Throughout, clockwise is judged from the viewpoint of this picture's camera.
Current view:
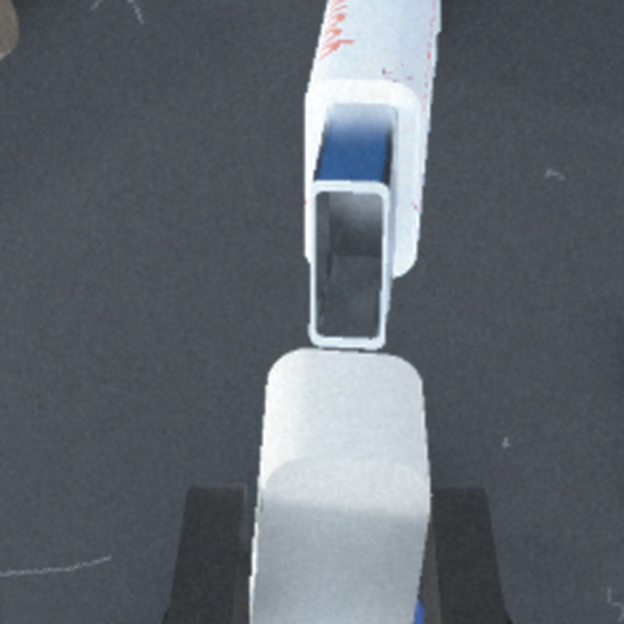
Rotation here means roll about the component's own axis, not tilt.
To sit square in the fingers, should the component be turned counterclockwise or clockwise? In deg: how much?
Counterclockwise, 5°
